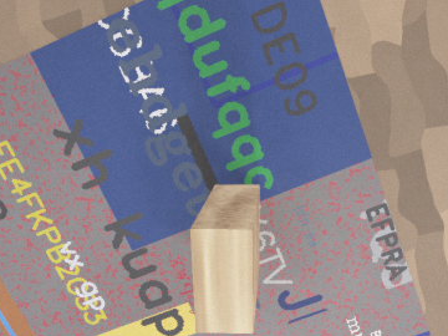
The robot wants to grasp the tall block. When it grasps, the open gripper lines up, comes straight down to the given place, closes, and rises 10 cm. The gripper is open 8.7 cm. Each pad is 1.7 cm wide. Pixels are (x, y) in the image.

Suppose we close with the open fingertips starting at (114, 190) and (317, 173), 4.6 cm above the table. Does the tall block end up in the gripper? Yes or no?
No
